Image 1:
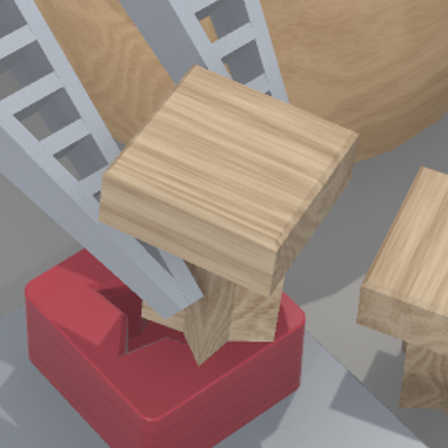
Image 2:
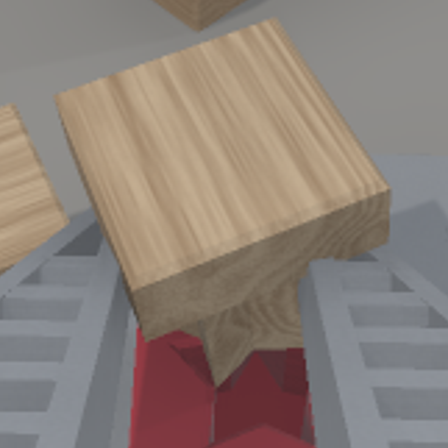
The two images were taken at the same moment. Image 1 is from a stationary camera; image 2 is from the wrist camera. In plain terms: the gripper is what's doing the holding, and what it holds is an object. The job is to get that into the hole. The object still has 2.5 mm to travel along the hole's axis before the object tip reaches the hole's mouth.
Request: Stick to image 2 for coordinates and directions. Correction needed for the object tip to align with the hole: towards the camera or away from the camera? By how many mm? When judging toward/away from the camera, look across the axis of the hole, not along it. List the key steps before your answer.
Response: Image 2: tip at [236, 310], hole at [261, 372]
Image 1: tip at [210, 313], hole at [164, 302]
Let g be the gap along the axis, d the offset away from image 2's camera, and s the offset to the right in image 2
s ≈ -4.3 mm
In image 2 it looks 8.5 mm out along the axis: 0.46 g + 0.89 d + 0.03 s = 8.5
In image 1 it looks -1.9 mm out along the axis: 0.61 g - 0.65 d - 0.46 s = -1.9
Solving: g = 2.6 mm, d = 8.4 mm
Answer: Towards, 8.4 mm

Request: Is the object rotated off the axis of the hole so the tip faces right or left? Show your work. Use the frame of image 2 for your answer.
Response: Tip at [236, 310]
30 mm back along its center line: [219, 190]
If it were straight, that would be at [240, 190]
The difference has a component of 21.6 px left
At about 7.62 px/mm, that's 21.6 / 7.62 = 2.8 mm
Its top leans asin(2.8 / 30) = 5° that way, so its tip points right
Answer: Right

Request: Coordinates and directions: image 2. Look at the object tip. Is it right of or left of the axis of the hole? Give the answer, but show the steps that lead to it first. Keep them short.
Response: Tip at [236, 310], hole at [261, 372]
Gap along the axis ≈ 2.5 mm
Pushed straight in, it lands at [235, 318]
Its miss has a component of 28.7 px left
Scale that way ≈ 6.69 px/mm
Offset = 28.7 / 6.69 = 4.3 mm
Answer: Left

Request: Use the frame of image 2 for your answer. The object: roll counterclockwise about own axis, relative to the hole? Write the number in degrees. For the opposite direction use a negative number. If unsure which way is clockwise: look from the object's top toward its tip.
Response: 23
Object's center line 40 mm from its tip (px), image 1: [232, 157]
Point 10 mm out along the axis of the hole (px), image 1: [164, 267]
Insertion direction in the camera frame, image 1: [-0.03, 0.71, 0.70]
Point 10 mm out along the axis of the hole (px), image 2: [264, 337]
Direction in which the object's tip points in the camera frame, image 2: [0.10, 0.71, 0.69]
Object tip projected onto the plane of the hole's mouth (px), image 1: [210, 321]

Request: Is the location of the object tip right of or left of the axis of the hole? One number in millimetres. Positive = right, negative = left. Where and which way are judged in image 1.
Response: 8.4

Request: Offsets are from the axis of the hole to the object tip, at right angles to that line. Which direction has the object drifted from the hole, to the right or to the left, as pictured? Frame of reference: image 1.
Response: It has drifted to the right.
